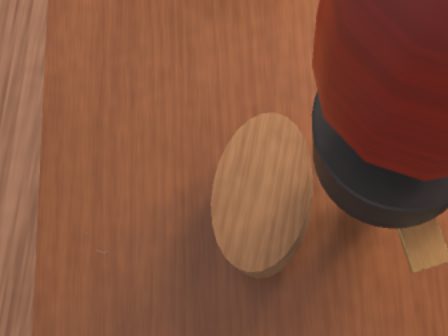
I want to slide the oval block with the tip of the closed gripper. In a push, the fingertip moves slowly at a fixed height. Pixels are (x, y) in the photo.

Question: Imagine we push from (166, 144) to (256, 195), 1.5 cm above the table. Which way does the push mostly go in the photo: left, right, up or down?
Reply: right

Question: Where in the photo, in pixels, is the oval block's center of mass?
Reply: (265, 197)

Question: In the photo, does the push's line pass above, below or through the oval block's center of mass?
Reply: Through it

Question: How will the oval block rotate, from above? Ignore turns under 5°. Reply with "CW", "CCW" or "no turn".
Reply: no turn
